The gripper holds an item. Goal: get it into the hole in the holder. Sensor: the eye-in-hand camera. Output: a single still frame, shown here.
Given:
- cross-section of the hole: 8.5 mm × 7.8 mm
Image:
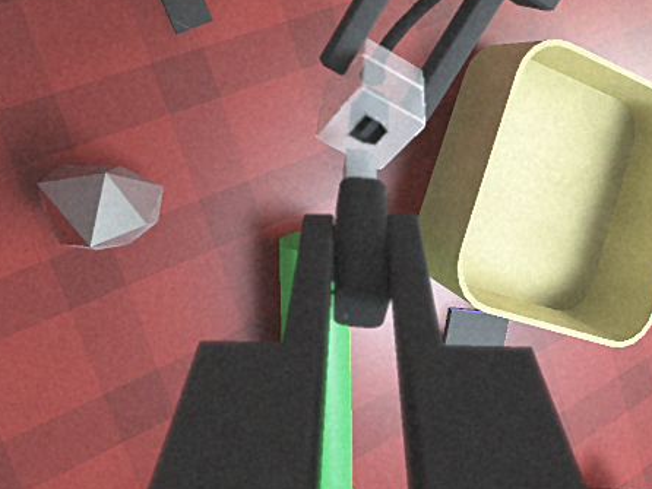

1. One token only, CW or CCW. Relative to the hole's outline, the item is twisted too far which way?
CCW

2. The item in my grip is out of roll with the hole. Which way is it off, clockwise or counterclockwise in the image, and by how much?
Counterclockwise, by 26°.

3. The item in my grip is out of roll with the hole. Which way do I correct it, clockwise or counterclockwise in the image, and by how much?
Clockwise, by 26°.

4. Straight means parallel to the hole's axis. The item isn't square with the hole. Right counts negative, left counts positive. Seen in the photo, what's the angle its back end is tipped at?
-4°

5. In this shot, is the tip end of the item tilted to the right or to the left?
It's tilted to the left.

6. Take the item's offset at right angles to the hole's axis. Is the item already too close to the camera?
No

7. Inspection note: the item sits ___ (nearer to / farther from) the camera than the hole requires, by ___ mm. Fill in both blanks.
Farther from, 3.1 mm

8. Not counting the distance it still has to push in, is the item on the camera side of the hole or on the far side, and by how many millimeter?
On the far side, 3.1 mm.

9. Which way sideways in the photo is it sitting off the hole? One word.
left

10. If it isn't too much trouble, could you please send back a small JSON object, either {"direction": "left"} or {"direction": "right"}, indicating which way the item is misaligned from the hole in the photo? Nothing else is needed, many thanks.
{"direction": "left"}
